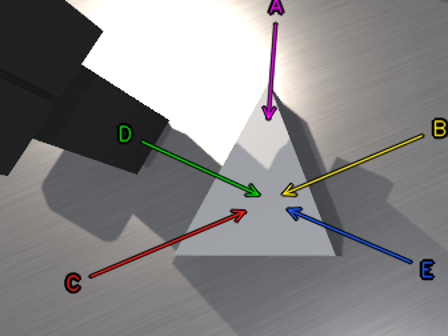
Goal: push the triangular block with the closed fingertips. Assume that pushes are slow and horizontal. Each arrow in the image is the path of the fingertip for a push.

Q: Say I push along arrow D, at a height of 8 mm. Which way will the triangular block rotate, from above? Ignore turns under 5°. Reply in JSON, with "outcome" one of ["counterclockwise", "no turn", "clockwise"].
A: {"outcome": "no turn"}
